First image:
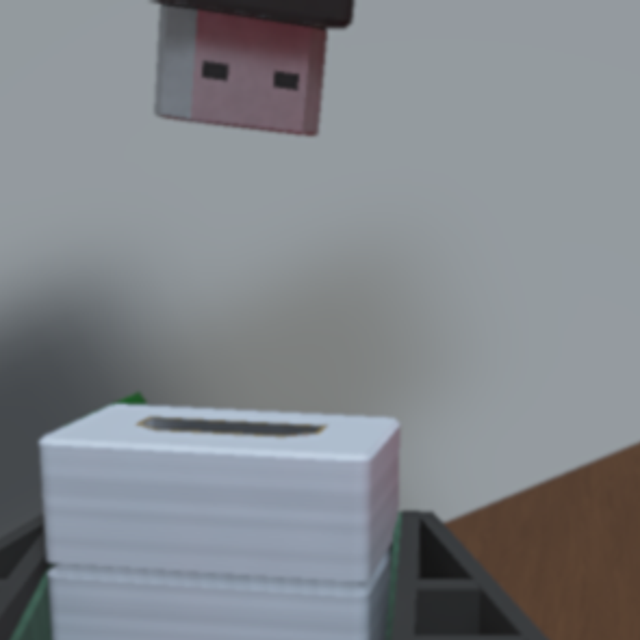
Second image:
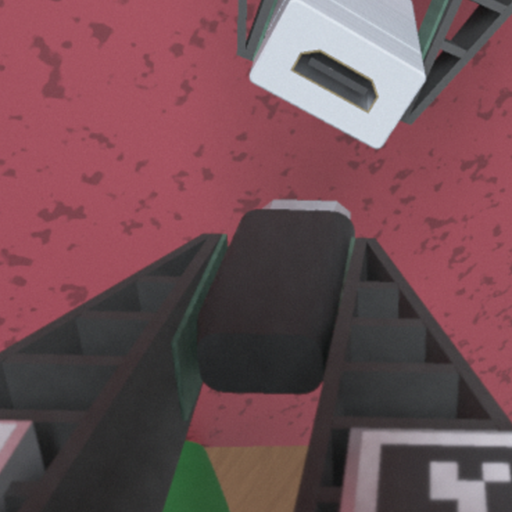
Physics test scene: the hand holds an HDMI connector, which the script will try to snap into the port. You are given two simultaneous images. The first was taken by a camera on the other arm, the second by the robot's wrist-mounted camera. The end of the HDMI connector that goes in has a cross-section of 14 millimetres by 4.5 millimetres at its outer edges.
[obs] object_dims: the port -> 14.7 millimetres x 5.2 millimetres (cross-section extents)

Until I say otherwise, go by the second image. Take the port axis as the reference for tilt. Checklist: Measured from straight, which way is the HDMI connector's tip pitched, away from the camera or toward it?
The tip is pitched 4° away from the camera.
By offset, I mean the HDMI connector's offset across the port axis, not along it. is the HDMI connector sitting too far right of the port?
no
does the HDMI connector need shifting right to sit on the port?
yes
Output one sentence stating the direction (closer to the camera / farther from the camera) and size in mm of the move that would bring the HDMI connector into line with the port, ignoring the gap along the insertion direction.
Move it 13.5 mm closer to the camera.
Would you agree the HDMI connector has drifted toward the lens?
No
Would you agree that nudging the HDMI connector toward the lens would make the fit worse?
No
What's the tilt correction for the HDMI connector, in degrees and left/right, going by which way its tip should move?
5° left
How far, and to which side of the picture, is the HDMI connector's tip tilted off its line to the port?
5° to the right
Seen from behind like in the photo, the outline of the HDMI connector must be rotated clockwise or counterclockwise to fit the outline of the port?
clockwise
